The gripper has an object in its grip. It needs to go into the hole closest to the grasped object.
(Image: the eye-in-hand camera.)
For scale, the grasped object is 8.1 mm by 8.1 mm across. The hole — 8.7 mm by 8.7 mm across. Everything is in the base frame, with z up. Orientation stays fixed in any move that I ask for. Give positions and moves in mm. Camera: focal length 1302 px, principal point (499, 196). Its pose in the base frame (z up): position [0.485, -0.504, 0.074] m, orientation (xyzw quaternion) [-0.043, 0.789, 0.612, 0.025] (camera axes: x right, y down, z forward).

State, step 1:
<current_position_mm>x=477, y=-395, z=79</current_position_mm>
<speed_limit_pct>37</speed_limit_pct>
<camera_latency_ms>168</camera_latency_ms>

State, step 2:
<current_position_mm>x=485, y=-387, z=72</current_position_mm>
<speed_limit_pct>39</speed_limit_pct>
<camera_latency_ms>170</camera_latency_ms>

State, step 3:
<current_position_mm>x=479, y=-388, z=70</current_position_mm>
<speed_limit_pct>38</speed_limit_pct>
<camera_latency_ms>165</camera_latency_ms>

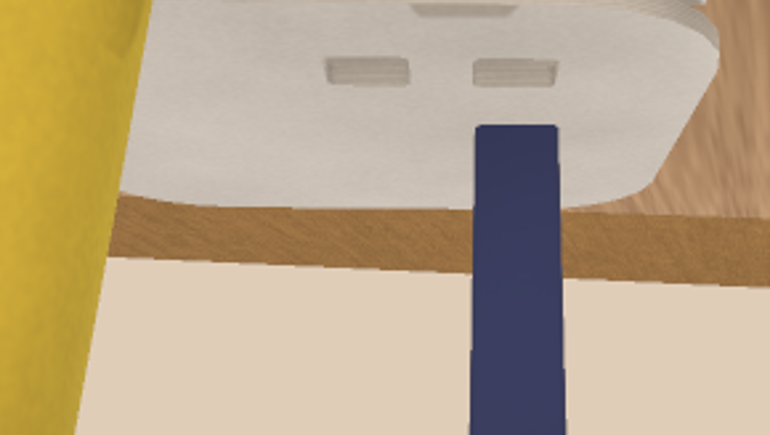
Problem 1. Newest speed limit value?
38%
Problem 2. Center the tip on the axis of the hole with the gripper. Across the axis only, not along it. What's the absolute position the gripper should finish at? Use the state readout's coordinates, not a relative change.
x=479, y=-385, z=70
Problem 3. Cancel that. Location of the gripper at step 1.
x=477, y=-395, z=79
